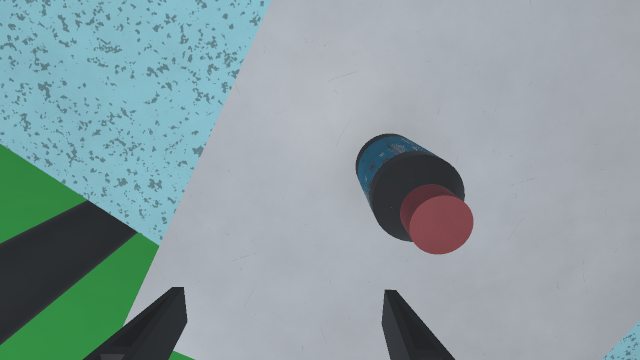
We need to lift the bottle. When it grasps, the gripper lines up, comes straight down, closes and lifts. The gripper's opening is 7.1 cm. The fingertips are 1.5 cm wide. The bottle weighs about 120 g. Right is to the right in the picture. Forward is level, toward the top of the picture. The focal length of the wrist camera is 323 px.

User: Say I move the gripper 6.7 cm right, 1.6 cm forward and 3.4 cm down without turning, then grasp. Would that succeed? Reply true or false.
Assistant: true

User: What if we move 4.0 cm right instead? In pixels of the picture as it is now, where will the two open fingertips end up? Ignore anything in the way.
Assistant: (297, 303) and (492, 306)

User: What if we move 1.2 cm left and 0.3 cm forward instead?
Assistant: (150, 296) and (350, 299)
